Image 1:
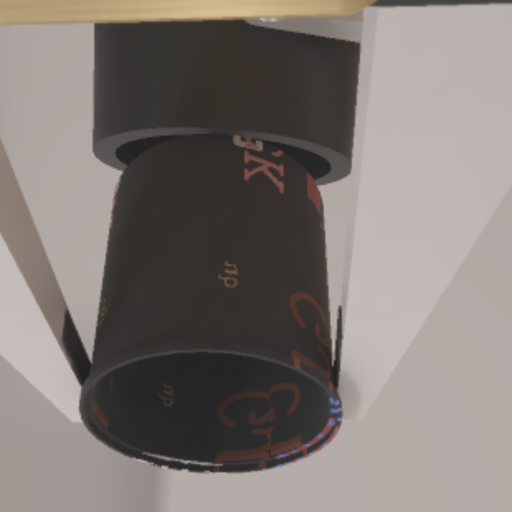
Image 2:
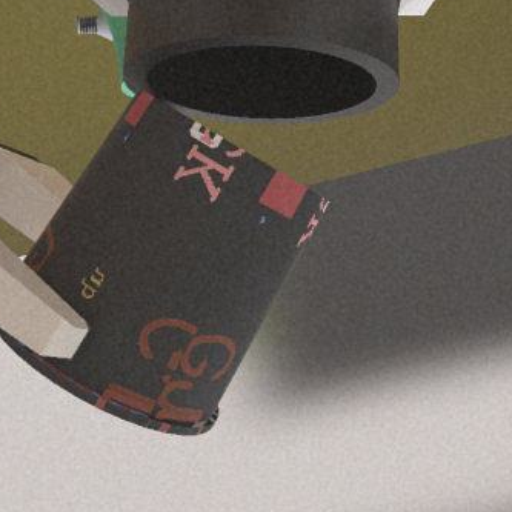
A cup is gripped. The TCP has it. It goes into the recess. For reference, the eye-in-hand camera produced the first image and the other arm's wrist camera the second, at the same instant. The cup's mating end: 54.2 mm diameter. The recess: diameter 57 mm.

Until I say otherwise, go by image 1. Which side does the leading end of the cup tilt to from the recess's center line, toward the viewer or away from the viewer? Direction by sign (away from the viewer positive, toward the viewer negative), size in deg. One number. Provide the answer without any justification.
31.9
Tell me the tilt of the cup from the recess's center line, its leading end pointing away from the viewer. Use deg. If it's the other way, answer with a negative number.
31.9
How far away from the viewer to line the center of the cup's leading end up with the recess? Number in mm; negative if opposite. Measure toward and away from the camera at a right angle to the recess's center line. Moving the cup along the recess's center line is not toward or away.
7.3
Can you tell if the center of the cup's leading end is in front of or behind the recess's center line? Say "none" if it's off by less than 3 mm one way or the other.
in front
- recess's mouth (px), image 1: (224, 163)
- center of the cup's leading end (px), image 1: (219, 215)
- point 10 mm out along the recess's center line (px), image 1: (222, 203)
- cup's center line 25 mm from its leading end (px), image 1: (216, 296)
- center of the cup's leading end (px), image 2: (235, 145)
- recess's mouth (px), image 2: (263, 87)
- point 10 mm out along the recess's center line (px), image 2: (262, 125)
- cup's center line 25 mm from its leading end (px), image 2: (182, 233)
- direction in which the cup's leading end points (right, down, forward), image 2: [0.51, -0.85, 0.11]
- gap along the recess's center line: 14.4 mm
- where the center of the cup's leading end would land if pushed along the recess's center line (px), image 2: (237, 90)
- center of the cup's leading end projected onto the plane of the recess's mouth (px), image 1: (221, 156)
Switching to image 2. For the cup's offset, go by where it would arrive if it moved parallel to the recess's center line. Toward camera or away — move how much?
3.5 mm toward the camera.
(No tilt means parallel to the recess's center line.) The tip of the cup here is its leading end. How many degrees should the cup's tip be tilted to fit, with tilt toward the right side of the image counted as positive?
-29.3°
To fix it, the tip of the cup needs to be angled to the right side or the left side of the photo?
It needs to be angled to the left side.
